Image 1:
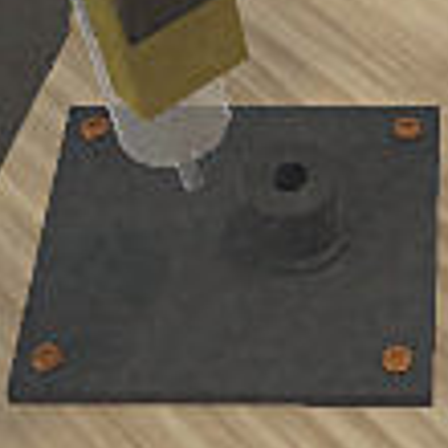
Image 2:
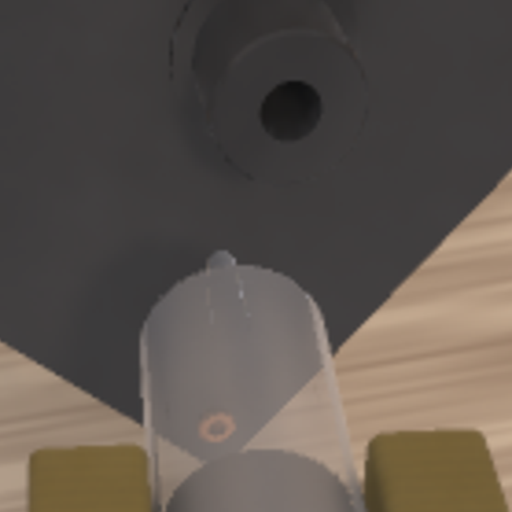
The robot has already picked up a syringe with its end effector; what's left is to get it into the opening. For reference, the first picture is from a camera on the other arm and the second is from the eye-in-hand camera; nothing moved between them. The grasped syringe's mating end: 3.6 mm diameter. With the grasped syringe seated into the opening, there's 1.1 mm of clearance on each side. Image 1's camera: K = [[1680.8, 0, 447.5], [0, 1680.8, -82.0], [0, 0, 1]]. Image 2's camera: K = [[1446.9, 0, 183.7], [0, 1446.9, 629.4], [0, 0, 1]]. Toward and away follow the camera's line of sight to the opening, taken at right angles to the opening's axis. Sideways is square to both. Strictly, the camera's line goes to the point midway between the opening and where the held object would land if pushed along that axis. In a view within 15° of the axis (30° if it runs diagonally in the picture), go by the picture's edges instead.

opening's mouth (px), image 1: (290, 176)
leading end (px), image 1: (192, 183)
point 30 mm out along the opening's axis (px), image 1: (272, 53)
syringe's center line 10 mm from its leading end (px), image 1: (179, 141)
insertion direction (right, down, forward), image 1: [0.02, 0.71, 0.71]
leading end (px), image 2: (221, 264)
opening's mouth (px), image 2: (291, 111)
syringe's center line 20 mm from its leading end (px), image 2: (238, 385)
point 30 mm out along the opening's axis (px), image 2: (366, 276)
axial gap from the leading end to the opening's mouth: 3.0 mm
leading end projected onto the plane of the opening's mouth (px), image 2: (216, 248)
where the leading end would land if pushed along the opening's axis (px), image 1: (195, 194)

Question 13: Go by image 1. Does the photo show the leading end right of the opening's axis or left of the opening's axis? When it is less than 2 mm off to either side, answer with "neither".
left

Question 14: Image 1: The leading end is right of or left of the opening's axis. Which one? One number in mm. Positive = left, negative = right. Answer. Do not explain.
15.1

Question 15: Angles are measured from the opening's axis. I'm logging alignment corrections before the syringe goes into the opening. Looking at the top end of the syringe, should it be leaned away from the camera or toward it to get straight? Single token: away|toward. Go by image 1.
toward

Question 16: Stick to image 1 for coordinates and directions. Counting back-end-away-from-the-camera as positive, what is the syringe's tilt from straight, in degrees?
3.8 degrees

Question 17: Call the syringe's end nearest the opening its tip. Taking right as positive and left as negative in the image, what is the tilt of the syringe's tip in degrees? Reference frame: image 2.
5.1°

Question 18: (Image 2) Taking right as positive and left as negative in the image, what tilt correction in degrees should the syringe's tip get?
-5.1°
